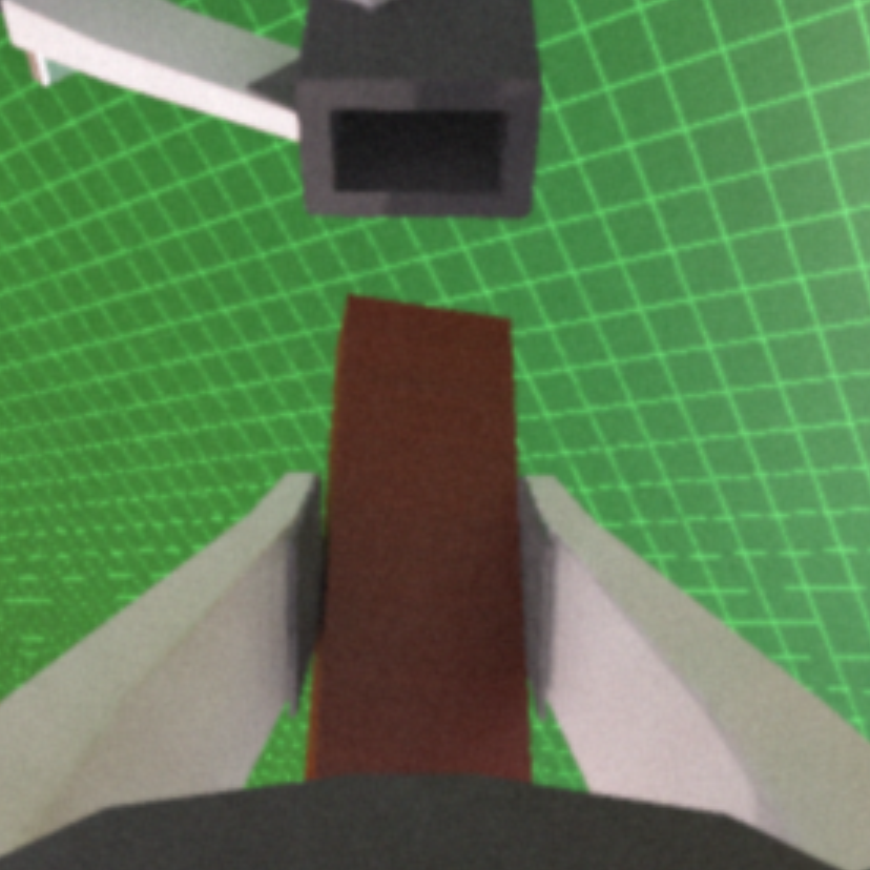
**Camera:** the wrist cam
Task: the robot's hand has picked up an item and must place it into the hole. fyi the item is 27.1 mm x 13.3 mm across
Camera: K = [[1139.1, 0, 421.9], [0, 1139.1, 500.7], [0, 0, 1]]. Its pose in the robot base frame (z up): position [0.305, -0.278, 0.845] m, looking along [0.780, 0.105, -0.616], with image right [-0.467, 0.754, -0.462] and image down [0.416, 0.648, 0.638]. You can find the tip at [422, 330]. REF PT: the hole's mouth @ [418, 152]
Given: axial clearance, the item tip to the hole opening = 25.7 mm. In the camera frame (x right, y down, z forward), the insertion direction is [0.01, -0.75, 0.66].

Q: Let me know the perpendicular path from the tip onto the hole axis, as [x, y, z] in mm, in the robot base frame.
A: [-14.5, -9.4, 1.2]
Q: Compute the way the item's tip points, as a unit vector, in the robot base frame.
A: [0.10, -0.46, -0.88]
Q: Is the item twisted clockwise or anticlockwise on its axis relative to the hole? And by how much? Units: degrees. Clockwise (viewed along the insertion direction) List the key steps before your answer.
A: Across its tip, its midline runs from [346, 318] to [497, 341]
Matched to the hole, that would run from [345, 329] to [499, 331]
So it's rolled about 11° clockwise
So: 11° clockwise
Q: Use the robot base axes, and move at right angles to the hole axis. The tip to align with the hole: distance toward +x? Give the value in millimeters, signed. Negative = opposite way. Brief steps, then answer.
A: Move to the right ≈ -1.1 mm, along [-0.46, 0.76, -0.46]
Move away from the viewer ≈ -17.3 mm, along [0.87, 0.50, -0.04]
x: -1.1 × -0.46 + -17.3 × 0.87 = -14.5 mm
So: -14.5
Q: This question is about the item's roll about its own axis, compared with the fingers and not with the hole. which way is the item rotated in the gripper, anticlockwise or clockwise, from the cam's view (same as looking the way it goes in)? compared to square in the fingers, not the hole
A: clockwise
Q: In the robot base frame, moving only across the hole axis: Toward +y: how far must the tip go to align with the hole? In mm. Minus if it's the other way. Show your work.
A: Move to the right ≈ -1.1 mm, along [-0.46, 0.76, -0.46]
Move away from the viewer ≈ -17.3 mm, along [0.87, 0.50, -0.04]
y: -1.1 × 0.76 + -17.3 × 0.5 = -9.5 mm
So: -9.5
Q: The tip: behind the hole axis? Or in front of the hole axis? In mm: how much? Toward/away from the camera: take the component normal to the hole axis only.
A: 17.3 mm behind
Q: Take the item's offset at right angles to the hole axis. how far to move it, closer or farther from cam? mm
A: closer, 17.3 mm
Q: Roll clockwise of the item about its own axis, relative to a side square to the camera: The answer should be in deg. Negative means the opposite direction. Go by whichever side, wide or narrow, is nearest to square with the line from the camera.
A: 11
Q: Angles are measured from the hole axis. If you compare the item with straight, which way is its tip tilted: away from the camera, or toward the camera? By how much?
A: Toward the camera, 6 degrees
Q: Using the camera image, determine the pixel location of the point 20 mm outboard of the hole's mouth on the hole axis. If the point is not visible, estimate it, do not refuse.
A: [417, 222]
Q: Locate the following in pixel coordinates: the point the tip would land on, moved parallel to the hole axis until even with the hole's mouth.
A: [423, 237]
